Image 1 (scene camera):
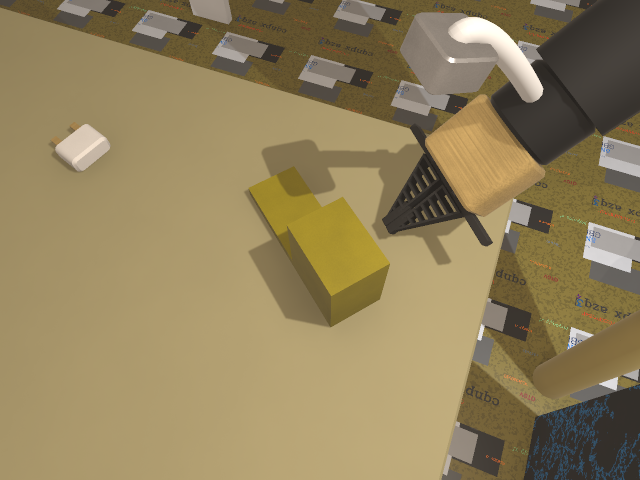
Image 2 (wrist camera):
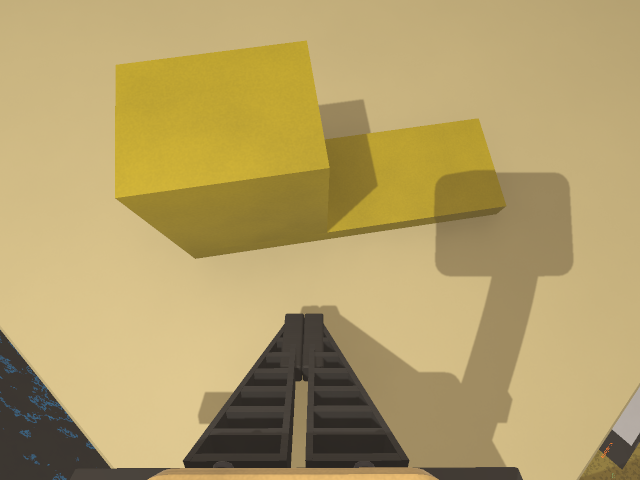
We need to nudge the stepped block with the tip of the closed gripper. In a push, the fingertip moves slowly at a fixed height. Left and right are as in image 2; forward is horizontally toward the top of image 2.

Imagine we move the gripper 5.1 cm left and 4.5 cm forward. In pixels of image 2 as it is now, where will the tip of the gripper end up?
(190, 216)

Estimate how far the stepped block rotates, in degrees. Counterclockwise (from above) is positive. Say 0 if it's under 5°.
-15
